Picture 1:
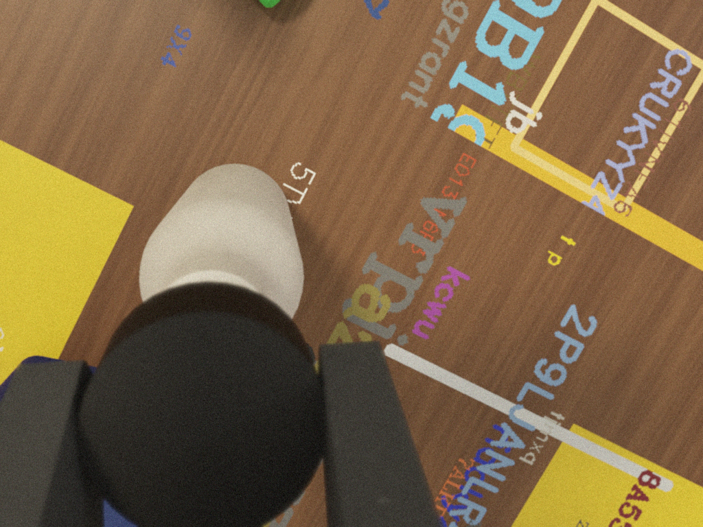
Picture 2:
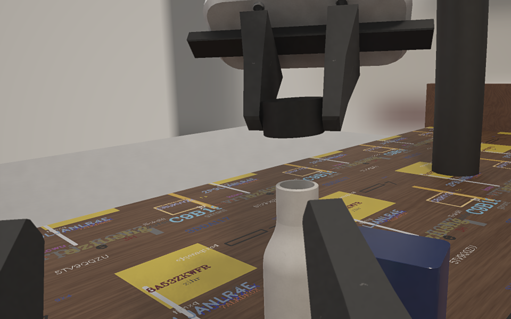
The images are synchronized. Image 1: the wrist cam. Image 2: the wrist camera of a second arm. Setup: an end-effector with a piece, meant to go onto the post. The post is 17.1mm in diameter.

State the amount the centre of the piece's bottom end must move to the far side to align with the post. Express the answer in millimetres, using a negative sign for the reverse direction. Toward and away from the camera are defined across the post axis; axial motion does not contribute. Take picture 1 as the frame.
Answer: 0.3
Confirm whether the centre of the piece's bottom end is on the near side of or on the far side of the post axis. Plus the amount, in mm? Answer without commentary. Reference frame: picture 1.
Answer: near side, 0.3 mm
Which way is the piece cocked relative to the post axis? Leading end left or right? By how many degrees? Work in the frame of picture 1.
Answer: left, 3°
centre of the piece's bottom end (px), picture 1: (208, 382)
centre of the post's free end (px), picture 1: (211, 330)
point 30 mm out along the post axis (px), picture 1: (193, 415)
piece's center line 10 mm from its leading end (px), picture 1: (207, 416)
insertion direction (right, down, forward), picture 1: [-0.11, -0.20, 0.97]
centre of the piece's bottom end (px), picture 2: (293, 133)
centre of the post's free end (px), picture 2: (297, 184)
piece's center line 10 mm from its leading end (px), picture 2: (292, 107)
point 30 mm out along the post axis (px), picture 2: (296, 109)
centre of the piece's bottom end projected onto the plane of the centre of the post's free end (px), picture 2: (294, 184)
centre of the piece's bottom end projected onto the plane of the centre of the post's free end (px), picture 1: (218, 330)
